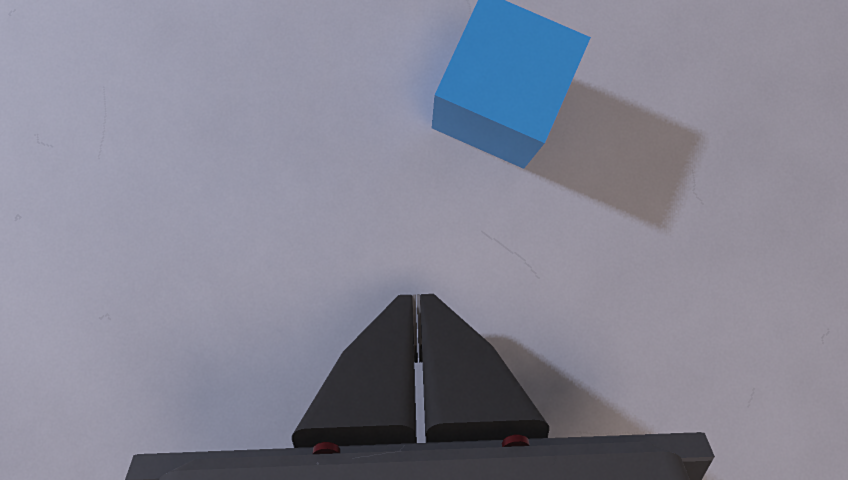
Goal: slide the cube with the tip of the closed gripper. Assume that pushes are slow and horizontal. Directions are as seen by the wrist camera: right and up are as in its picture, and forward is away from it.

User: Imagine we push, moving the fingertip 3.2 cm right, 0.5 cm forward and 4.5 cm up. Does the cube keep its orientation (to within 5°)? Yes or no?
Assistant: No
